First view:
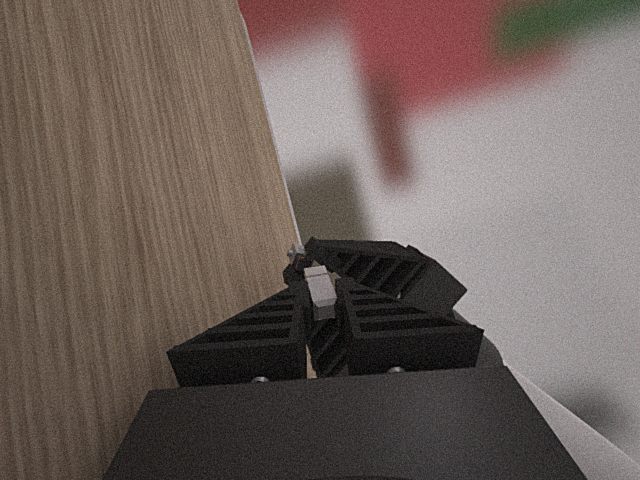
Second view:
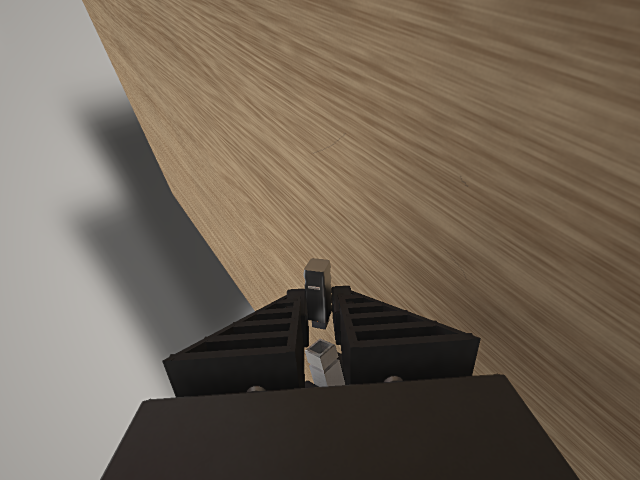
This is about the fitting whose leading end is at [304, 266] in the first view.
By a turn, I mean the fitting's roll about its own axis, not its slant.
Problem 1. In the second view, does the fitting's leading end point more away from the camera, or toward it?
away
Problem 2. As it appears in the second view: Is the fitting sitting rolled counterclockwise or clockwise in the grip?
clockwise
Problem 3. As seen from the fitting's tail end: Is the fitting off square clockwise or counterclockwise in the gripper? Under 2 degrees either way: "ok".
clockwise
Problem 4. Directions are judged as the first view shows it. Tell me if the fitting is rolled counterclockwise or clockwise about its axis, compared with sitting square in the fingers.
counterclockwise
